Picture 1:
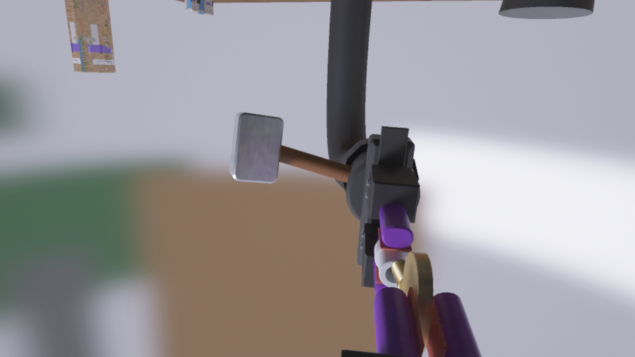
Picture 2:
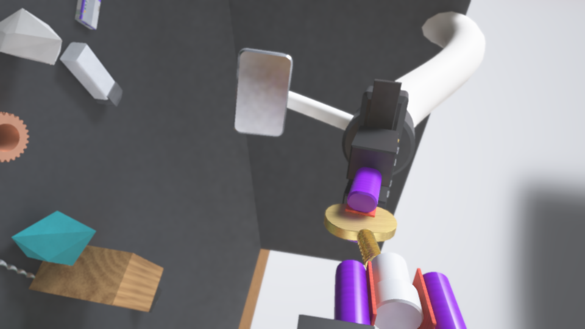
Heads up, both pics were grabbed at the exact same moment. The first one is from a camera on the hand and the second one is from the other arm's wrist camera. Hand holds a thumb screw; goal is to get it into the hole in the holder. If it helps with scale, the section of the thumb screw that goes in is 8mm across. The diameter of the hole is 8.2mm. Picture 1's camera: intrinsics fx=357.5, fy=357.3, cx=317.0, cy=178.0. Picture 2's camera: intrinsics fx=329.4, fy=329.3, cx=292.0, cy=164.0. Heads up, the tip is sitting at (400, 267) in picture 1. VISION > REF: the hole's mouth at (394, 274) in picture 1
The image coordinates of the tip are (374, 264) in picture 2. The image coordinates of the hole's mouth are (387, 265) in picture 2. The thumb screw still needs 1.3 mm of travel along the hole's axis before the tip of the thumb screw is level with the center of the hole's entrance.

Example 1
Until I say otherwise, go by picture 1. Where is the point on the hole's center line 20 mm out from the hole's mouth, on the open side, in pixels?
(398, 302)
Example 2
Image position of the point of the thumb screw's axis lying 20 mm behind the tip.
(409, 287)
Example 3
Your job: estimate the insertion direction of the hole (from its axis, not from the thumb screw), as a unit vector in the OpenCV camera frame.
[0.13, -0.26, 0.96]
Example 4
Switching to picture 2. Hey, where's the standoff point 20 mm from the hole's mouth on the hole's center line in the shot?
(382, 232)
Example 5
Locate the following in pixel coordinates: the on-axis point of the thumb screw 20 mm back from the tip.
(364, 234)
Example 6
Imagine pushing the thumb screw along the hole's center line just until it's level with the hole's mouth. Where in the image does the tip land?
(375, 267)
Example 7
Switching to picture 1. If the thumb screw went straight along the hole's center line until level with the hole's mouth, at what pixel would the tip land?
(400, 265)
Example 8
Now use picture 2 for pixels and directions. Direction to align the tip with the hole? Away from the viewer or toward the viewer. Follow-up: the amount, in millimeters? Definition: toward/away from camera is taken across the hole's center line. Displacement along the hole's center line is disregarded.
0.4 mm toward
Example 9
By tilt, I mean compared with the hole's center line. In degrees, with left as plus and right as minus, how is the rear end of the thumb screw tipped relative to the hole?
+8°
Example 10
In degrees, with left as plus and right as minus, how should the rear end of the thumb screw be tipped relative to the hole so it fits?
-8°
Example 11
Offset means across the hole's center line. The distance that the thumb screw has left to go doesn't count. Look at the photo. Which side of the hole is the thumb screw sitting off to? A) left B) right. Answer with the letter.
A
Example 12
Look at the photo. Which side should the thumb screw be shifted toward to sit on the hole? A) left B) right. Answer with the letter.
B
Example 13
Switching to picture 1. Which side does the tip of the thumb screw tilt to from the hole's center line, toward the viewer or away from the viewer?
Away
